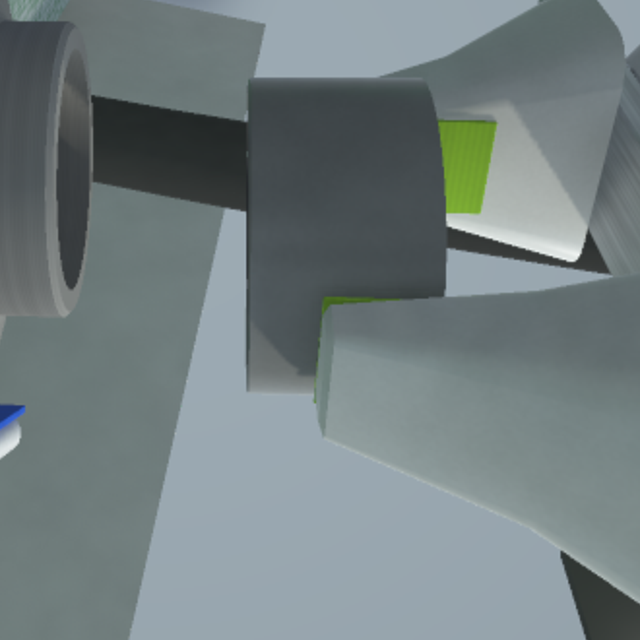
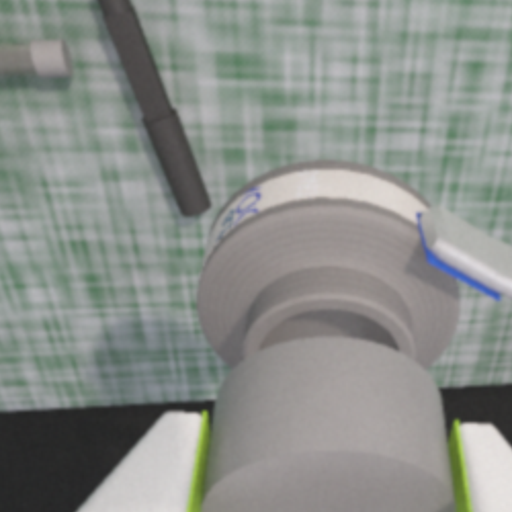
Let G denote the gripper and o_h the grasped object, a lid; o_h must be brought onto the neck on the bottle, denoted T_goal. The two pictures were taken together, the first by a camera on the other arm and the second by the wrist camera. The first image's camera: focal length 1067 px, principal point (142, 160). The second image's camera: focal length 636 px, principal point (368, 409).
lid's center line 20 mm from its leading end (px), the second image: (330, 507)
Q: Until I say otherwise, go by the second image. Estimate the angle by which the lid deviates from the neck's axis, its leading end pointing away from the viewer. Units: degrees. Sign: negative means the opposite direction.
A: -1.1
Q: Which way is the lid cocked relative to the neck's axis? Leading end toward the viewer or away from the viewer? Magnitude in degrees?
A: toward, 1.1°
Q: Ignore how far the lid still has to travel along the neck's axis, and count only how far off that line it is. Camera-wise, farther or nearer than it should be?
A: Nearer
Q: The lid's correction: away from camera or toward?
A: Away from the camera.
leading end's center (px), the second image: (329, 413)
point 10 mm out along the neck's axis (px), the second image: (329, 396)
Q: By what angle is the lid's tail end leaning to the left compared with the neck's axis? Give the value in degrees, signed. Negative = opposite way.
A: -0.3
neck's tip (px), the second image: (329, 361)
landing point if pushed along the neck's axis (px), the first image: (80, 230)
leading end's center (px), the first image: (246, 234)
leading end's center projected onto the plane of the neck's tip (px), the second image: (329, 328)
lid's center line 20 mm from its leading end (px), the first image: (398, 235)
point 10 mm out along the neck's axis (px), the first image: (151, 170)
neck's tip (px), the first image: (75, 169)
